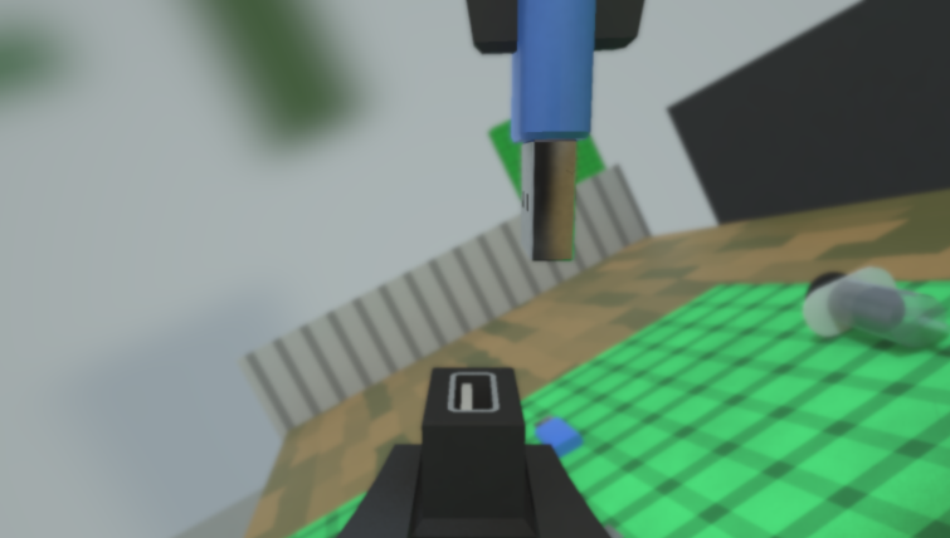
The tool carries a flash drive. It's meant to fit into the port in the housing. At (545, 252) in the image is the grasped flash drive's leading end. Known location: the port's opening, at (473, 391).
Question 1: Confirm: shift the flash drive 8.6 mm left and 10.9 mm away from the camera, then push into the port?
Yes. It's already straight, so go ahead.
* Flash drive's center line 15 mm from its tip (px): (547, 111)
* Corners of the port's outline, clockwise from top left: (455, 374), (490, 374), (493, 409), (453, 409)
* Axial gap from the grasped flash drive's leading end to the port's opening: 21.0 mm
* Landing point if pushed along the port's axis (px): (540, 427)
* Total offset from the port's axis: 13.9 mm
